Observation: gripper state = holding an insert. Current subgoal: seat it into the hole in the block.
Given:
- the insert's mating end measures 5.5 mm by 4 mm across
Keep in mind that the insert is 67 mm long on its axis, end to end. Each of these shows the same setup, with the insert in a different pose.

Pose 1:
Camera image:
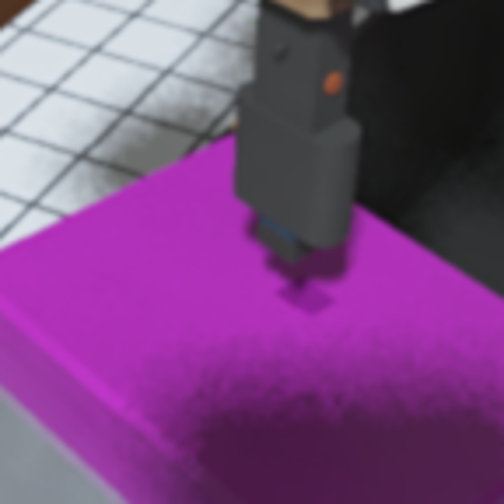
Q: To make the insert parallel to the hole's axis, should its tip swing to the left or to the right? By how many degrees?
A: 0°
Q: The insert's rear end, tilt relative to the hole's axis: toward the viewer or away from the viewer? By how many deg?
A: 0°
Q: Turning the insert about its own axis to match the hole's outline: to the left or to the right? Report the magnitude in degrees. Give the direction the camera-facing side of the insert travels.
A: Left, 2°

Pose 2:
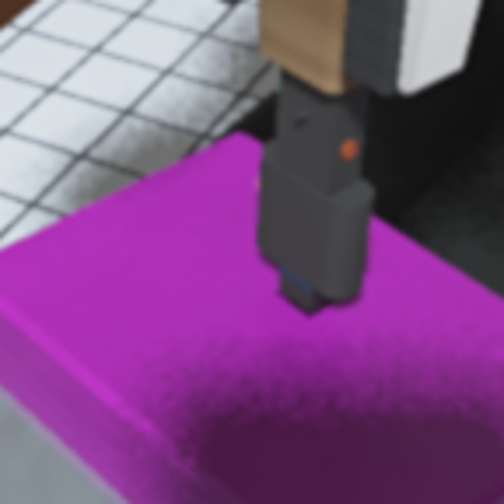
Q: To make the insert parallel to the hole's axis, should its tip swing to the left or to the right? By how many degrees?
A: 0°
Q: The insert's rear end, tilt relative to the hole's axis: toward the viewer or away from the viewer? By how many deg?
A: 0°
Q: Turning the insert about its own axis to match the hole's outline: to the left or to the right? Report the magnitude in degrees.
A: 0°

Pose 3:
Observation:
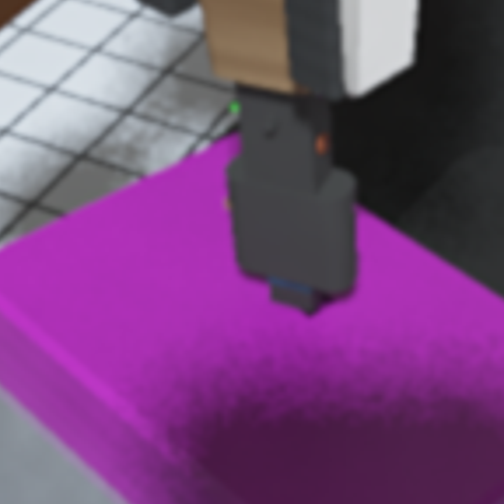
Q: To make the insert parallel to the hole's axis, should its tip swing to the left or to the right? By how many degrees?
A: Left, 7°
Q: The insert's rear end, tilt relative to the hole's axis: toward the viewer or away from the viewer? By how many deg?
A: Toward, 1°
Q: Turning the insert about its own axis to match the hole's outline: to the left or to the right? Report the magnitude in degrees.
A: Left, 21°

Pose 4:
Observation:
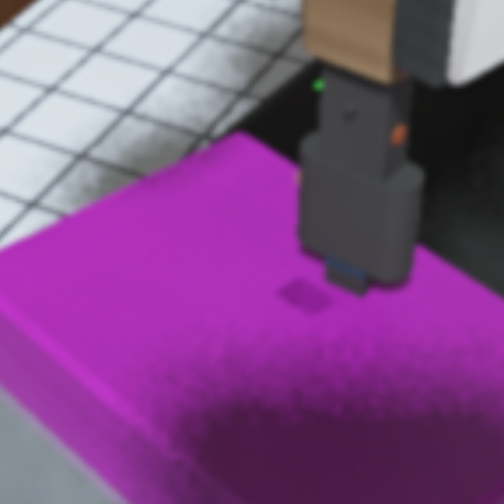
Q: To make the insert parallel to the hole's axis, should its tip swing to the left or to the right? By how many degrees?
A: Left, 1°
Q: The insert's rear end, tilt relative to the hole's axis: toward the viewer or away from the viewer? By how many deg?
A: Toward, 1°
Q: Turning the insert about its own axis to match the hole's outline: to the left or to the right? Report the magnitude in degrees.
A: Left, 11°
